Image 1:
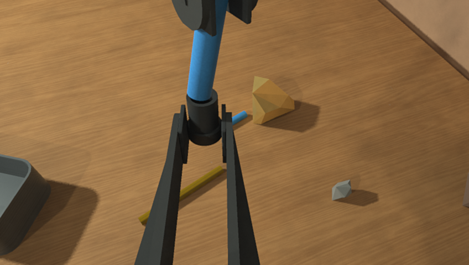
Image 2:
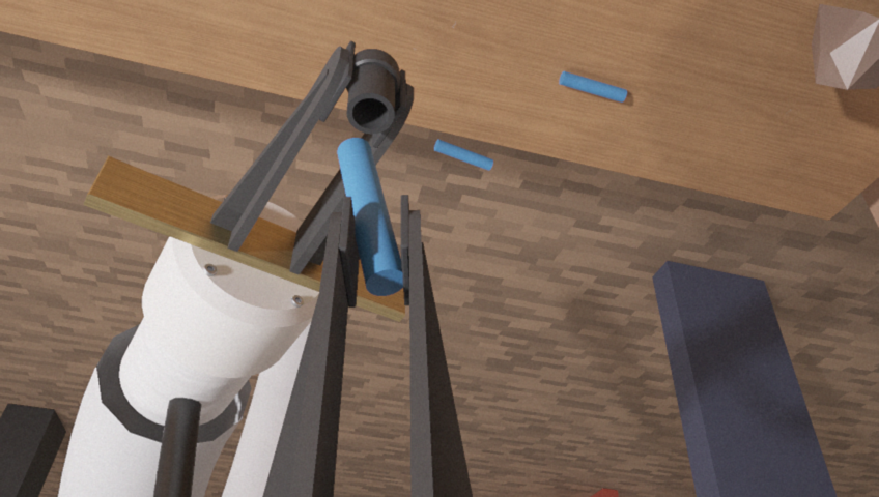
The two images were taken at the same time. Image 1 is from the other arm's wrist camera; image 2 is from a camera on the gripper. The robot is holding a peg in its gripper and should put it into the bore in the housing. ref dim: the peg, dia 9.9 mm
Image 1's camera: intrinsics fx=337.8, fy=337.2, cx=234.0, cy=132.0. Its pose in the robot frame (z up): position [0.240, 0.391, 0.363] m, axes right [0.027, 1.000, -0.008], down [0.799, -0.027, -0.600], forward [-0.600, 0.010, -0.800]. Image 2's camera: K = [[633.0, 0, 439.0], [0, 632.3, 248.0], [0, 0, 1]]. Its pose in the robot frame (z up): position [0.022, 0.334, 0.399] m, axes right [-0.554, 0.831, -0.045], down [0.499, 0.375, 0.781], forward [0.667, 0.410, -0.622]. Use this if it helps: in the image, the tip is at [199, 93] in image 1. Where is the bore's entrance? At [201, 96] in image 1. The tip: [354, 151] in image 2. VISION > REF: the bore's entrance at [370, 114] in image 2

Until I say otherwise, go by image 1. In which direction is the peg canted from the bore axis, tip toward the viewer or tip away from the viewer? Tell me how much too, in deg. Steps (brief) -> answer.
If it were straight, the peg would be seen about 52° from end-on
It's seen about 55° from end-on
Its rear end leans 55 - 52 = 3° away from the viewer, so its tip points toward the viewer
So: Toward, 3°

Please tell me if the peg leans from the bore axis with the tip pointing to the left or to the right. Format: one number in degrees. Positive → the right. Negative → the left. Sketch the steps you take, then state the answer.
Tip at [199, 93]
20 mm back along its center line: [205, 49]
If it were straight, that would be at [195, 50]
The difference has a component of 11.0 px to the right
At about 2.75 px/mm, that's 11.0 / 2.75 = 4.0 mm
Its rear end leans asin(4.0 / 20) = 12° that way, so its tip points to the left
So: -12

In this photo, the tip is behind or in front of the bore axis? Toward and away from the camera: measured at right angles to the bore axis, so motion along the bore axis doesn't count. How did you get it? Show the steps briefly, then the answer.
Image 1: tip at [199, 93], bore at [201, 96]
Image 2: tip at [354, 151], bore at [370, 114]
Let g be the gap along the axis, d the offset away from image 1's camera, and s the offset to the right in image 1
s ≈ -1.0 mm
In image 1 it looks 1.2 mm out along the axis: 0.78 g + 0.63 d = 1.2
In image 2 it looks 11.1 mm out along the axis: 0.55 g - 0.78 d + 0.29 s = 11.1
Solving: g = 8.5 mm, d = -8.6 mm
So: In front
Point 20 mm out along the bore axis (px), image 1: [198, 57]
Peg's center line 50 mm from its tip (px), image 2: [385, 280]
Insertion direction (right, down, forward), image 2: [-0.04, -0.71, 0.70]
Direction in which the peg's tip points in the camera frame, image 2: [-0.24, -0.72, 0.65]
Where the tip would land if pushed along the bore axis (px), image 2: [355, 134]
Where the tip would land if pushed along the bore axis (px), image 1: [200, 109]
